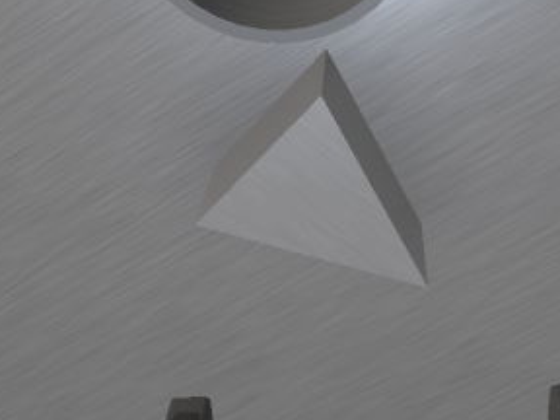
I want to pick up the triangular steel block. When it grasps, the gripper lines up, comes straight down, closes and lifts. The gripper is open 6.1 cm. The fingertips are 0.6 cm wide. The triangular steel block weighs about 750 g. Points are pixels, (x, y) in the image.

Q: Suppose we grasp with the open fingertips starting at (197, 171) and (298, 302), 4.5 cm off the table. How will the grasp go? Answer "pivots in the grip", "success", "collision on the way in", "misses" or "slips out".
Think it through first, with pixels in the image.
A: Way in: clear.
Between the pads: nothing. They close 0.7 cm short of it.
Answer: misses
